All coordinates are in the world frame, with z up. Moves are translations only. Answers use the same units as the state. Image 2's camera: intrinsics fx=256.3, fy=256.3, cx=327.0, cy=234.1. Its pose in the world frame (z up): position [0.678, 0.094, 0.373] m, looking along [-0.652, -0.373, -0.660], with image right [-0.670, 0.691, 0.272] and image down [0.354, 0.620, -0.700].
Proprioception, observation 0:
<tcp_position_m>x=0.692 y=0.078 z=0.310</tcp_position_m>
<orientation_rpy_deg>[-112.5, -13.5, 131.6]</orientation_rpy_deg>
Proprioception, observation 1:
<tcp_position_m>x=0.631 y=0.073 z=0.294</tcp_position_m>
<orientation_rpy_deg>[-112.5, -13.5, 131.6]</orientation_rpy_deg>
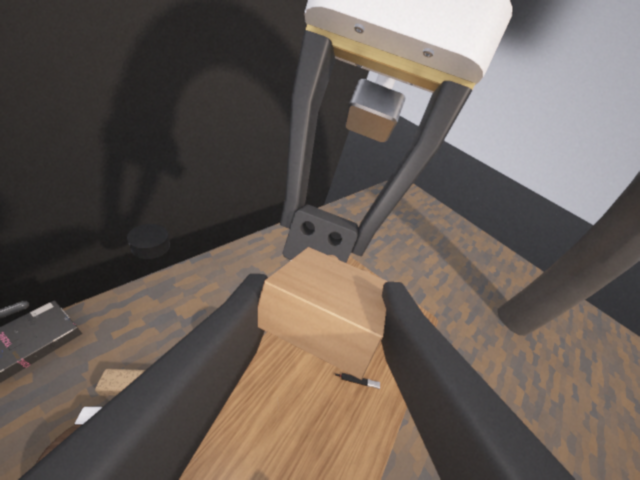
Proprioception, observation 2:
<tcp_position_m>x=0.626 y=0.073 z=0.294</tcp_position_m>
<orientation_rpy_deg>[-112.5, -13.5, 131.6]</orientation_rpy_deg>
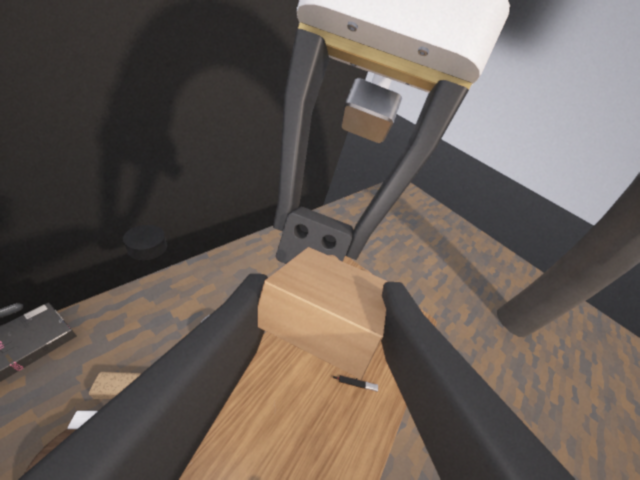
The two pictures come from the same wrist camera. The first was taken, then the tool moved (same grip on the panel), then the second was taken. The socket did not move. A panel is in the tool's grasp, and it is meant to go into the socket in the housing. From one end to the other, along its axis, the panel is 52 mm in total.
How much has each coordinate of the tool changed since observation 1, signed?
x=-0.005 y=0.000 z=0.000
